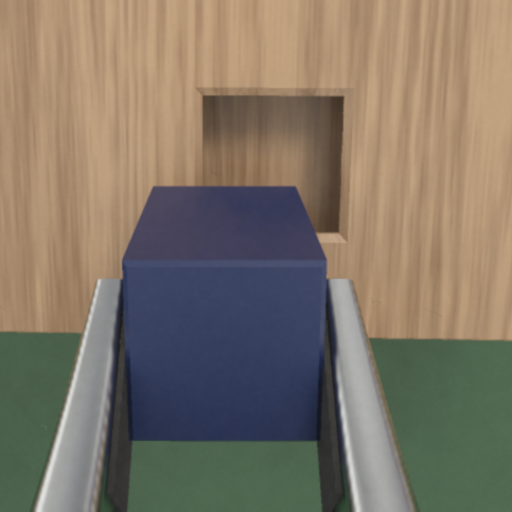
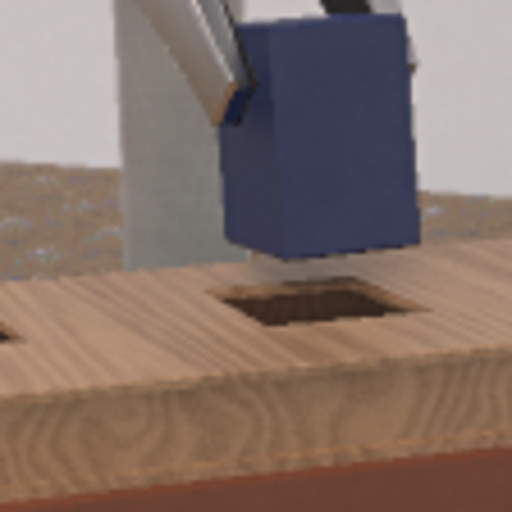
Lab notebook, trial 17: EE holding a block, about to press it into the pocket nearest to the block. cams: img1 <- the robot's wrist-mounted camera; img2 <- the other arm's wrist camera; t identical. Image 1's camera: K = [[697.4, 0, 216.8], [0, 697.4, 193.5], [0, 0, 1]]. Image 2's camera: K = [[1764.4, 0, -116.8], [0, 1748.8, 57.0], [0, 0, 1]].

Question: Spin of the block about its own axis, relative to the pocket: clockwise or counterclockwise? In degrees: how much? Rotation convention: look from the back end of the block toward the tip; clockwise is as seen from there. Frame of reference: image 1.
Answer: counterclockwise, 0.3 deg
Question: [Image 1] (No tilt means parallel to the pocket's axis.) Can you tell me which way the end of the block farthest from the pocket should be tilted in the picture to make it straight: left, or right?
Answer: Left
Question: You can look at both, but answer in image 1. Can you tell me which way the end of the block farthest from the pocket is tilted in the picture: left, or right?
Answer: Right
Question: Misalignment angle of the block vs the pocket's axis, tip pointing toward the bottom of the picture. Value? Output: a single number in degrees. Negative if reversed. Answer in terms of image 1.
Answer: -2.7
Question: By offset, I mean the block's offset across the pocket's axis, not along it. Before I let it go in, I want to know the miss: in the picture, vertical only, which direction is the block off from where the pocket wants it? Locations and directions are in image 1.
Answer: Down
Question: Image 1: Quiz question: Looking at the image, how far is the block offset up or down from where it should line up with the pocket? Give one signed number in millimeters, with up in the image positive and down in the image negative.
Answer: -14 mm
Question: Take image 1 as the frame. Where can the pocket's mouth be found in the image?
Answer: (272,166)
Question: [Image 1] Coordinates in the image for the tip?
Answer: (224,252)
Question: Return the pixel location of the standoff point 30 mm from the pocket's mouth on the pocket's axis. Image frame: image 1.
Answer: (281,202)
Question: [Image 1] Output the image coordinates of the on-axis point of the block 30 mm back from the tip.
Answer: (224,327)
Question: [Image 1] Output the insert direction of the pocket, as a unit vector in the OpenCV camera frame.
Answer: [0.04, -0.20, 0.98]
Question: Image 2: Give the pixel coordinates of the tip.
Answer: (320,244)
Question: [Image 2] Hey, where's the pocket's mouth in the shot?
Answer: (312,299)
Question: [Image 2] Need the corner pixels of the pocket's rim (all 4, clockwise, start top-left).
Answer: (209,290), (349,277), (423,309), (272,324)
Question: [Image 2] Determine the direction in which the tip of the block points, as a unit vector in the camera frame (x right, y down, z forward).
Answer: [0.08, 1.00, 0.05]
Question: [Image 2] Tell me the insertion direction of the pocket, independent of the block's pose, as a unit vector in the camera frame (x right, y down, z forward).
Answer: [0.04, 1.00, 0.09]
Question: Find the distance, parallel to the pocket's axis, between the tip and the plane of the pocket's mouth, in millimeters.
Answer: 6 mm
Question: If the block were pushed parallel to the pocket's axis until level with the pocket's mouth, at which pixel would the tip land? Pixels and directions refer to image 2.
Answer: (321,277)
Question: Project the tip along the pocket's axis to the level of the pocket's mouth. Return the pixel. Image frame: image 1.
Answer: (225,243)
